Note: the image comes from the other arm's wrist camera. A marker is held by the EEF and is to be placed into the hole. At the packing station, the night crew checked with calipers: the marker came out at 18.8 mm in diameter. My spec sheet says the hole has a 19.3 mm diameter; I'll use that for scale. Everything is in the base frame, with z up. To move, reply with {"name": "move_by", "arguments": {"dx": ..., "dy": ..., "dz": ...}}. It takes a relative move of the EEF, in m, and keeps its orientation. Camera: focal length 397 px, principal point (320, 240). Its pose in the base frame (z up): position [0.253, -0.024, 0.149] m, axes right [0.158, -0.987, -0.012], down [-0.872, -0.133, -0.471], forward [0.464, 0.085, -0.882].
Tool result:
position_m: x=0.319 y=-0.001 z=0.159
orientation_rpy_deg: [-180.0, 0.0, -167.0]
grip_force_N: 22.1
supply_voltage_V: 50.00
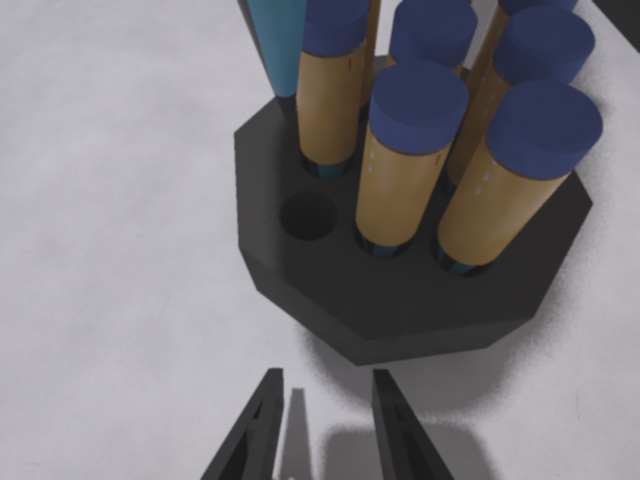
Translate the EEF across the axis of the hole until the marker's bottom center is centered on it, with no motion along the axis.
{"name": "move_by", "arguments": {"dx": -0.002, "dy": -0.004, "dz": 0.000}}
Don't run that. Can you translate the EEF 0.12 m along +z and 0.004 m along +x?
{"name": "move_by", "arguments": {"dx": 0.004, "dy": 0.000, "dz": 0.120}}
